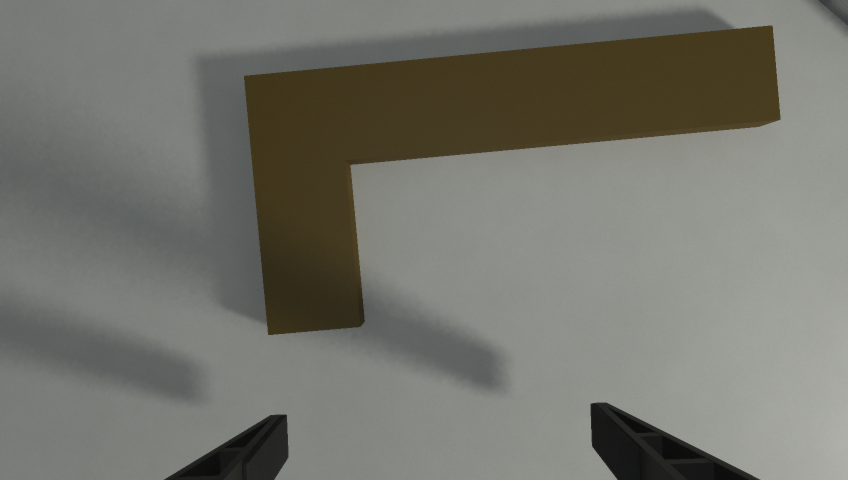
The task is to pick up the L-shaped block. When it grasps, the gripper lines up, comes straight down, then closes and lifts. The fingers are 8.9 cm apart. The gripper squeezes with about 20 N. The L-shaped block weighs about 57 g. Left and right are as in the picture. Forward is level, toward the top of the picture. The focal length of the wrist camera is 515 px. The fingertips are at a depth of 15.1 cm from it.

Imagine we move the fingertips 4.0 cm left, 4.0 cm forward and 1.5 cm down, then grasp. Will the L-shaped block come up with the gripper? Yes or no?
Yes
